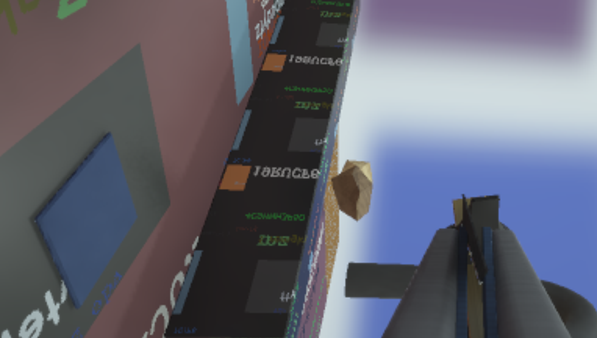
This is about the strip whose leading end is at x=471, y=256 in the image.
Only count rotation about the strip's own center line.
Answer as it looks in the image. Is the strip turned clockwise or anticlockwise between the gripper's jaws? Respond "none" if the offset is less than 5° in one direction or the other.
Anticlockwise
